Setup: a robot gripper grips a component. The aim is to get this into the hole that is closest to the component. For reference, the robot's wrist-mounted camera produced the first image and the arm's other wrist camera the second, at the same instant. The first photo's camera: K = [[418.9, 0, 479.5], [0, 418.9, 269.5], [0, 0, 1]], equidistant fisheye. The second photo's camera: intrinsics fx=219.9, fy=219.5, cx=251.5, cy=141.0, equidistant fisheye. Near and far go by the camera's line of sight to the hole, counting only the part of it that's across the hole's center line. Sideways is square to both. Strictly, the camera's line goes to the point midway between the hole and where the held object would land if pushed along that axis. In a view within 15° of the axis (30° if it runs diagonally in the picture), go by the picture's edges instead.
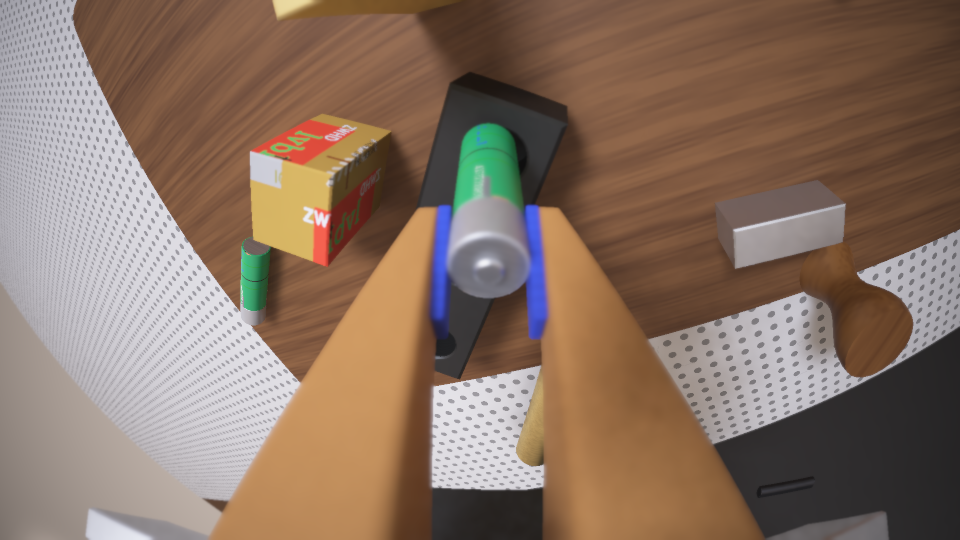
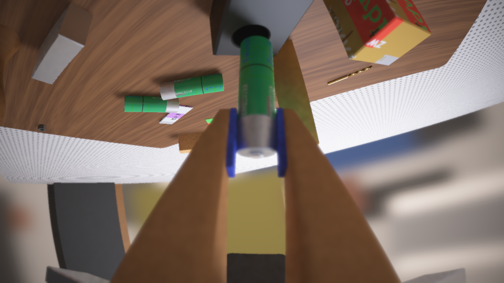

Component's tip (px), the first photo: x=488, y=147
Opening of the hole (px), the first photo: x=497, y=157
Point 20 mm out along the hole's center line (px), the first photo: x=484, y=183
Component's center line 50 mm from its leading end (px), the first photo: x=488, y=268
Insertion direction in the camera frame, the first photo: [0.18, -0.55, 0.82]
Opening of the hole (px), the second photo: x=251, y=37
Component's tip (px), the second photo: x=256, y=46
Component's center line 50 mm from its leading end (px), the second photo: x=256, y=153
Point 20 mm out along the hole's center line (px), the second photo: x=258, y=75
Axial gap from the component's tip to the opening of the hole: 2.7 mm
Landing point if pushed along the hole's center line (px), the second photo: x=255, y=41
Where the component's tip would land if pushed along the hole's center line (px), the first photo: x=490, y=144

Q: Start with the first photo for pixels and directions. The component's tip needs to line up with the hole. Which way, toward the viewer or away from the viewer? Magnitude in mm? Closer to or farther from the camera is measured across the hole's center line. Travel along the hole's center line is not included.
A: Away, 2.3 mm

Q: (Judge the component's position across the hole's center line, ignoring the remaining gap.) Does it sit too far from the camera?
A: No.

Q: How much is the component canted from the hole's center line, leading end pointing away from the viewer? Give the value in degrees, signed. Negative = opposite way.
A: -2
